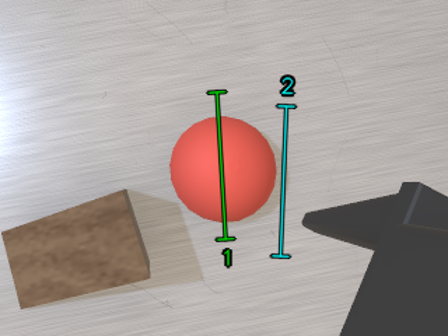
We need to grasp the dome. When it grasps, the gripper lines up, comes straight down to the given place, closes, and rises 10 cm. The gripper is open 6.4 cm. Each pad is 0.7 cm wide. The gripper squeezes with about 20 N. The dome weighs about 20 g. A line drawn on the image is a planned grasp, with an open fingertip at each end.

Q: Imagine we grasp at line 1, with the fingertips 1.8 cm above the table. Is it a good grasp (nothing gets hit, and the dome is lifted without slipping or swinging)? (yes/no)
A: no
